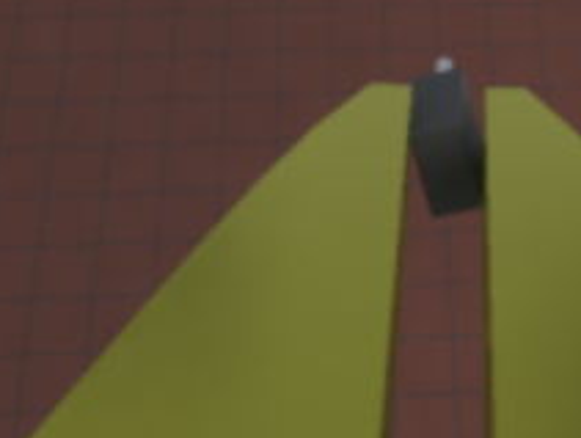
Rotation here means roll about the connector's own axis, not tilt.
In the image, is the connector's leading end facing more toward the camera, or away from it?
Away
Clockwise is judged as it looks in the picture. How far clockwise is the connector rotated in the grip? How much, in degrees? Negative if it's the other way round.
-16
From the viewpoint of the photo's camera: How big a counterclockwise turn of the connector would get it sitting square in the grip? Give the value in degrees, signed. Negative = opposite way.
-16
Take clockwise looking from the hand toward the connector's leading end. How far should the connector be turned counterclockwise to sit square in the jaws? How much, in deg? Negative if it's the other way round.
-16
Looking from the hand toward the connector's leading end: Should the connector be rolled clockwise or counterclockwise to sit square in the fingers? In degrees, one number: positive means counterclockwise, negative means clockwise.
-16
